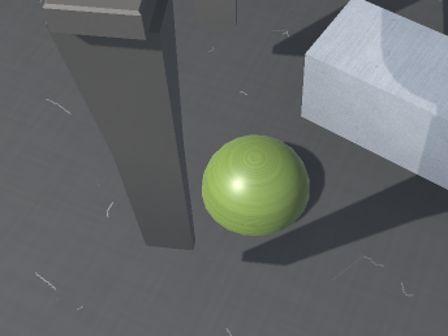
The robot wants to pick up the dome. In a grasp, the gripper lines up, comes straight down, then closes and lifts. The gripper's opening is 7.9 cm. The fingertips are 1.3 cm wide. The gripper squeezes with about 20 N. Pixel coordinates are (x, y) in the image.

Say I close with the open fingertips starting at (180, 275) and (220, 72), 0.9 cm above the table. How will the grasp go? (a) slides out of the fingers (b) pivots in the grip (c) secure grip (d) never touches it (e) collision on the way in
a
